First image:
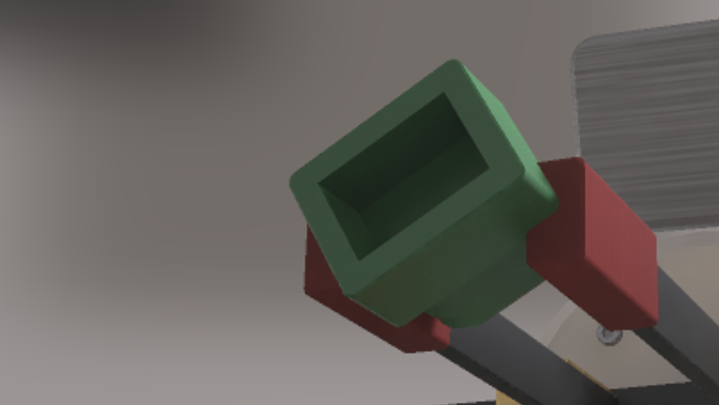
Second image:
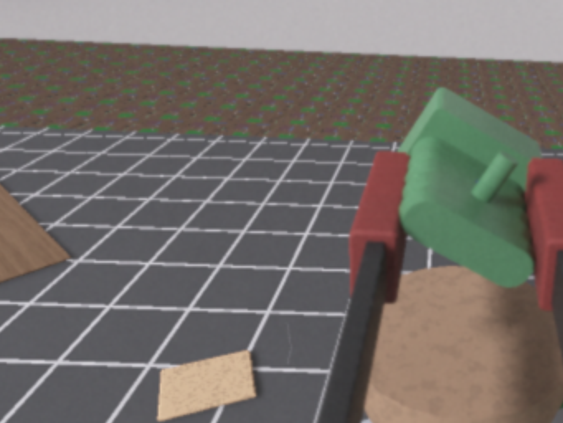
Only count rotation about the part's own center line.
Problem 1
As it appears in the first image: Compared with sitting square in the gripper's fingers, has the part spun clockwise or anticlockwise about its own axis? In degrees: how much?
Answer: anticlockwise, 29 degrees
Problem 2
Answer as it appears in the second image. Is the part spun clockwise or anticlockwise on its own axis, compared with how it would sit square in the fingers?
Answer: clockwise
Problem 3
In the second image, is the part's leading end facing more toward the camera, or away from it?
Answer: away
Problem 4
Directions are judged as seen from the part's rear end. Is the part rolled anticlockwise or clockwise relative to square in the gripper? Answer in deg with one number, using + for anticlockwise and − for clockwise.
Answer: -29
